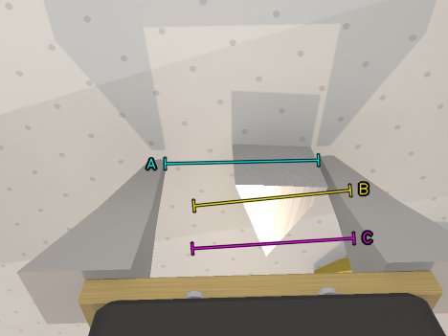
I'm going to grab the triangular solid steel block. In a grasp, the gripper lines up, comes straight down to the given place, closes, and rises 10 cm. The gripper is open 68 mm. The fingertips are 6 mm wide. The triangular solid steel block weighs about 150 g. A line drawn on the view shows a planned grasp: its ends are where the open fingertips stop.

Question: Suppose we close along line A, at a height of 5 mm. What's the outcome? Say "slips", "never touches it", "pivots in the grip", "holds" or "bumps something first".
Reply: holds
